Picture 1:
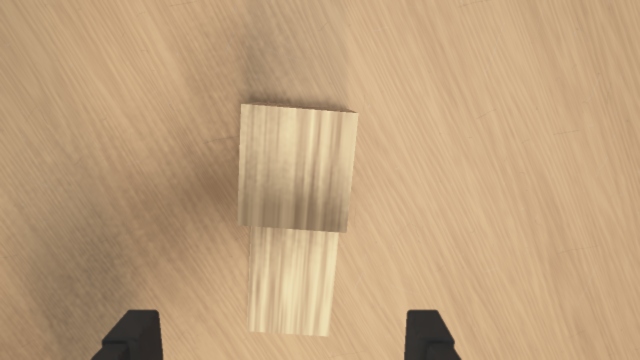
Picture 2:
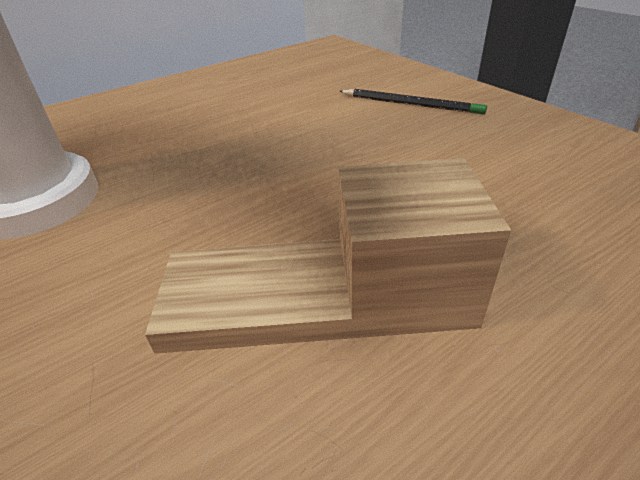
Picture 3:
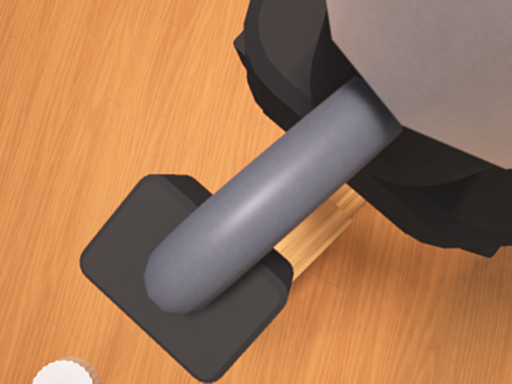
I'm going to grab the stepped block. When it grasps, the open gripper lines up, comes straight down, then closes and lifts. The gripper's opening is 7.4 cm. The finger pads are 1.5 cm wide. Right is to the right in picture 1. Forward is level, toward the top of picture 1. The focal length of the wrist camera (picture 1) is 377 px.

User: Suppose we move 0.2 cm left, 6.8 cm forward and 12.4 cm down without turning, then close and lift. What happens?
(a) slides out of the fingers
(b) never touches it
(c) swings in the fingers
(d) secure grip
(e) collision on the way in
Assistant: d

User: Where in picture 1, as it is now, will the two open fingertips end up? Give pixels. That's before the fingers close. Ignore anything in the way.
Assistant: [232, 100] and [358, 101]

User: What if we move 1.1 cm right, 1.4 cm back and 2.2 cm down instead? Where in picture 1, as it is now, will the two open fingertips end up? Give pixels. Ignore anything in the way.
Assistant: [219, 331] and [418, 330]
